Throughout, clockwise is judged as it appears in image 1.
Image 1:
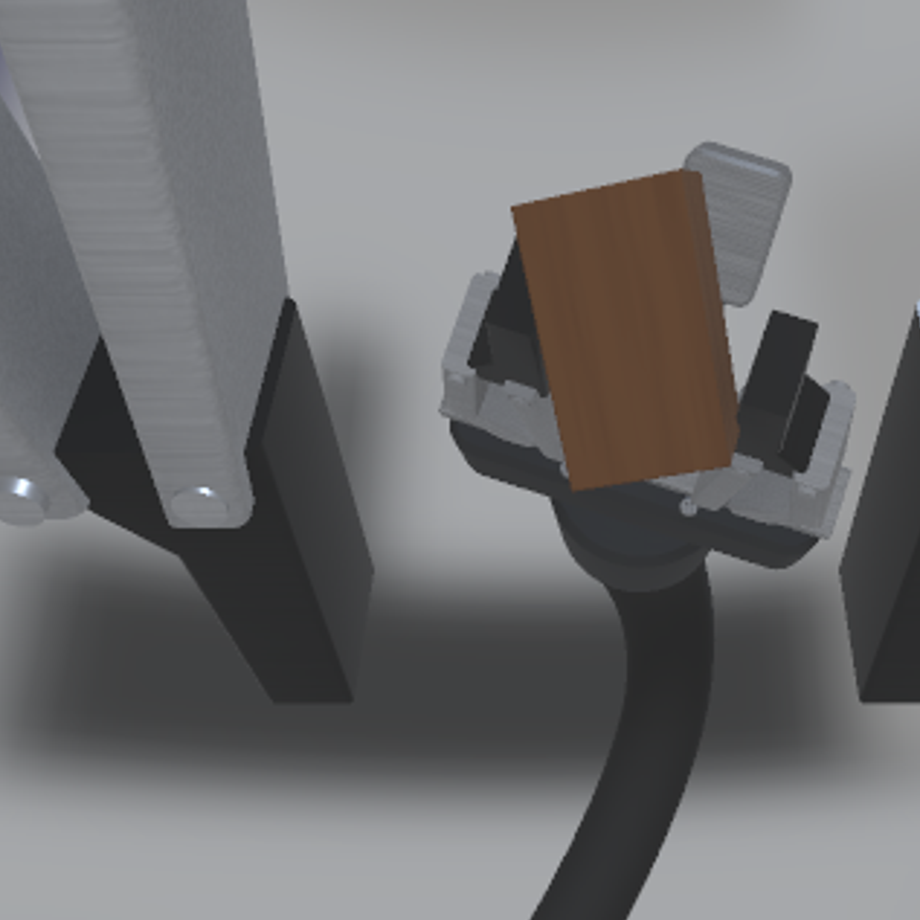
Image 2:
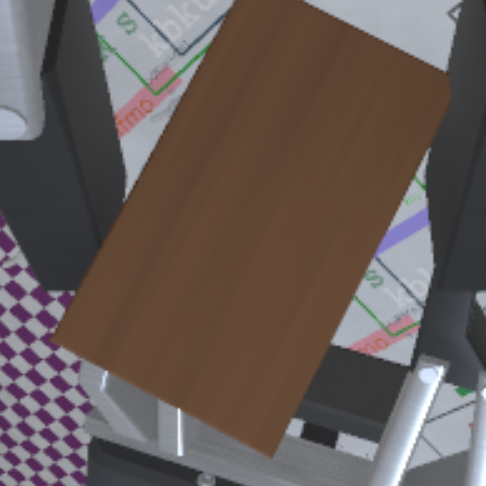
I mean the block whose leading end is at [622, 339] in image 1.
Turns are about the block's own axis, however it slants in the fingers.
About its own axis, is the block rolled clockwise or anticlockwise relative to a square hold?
anticlockwise
